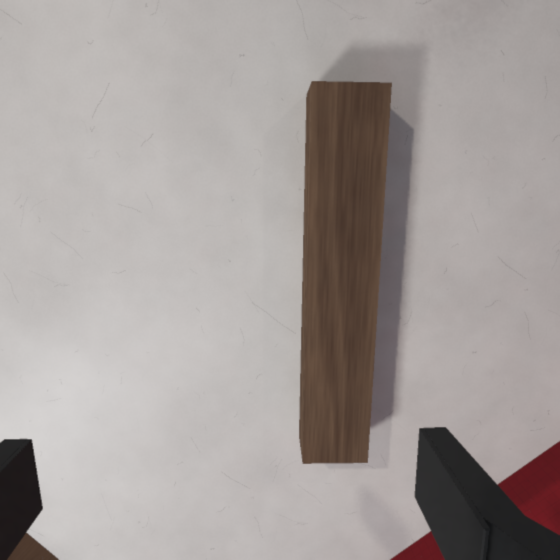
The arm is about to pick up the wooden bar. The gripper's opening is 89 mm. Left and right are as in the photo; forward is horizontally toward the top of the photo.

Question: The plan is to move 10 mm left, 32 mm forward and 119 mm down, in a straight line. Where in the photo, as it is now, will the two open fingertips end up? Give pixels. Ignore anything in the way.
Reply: (141, 258) and (317, 255)

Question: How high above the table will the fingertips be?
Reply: 43 mm

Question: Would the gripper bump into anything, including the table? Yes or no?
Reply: No
